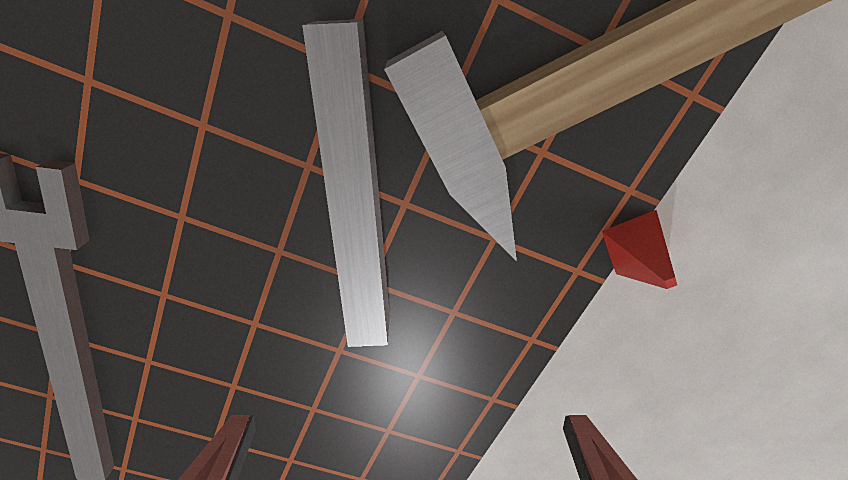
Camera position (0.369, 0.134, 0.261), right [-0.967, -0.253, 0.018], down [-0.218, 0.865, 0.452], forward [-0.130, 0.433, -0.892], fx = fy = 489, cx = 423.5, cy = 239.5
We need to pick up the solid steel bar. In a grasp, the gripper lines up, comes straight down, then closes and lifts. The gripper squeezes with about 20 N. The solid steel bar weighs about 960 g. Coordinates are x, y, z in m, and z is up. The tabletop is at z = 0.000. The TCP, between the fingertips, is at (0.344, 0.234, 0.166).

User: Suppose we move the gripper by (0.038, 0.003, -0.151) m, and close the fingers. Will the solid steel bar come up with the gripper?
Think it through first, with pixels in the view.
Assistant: Open fingertips: (264, 193) and (419, 195)
Their height above the table: 0.015 m
Way in: clear.
The fingers overlap it by 0.015 m from their tips.
Width at the pads: 0.023 m
Once gripped, the pads press on it head-on.
Weight: about 960 g
Center of mass: (354, 199), 0.003 m horizontally from the middle of where it's gripped
The pads can hold that.
Answer: Yes
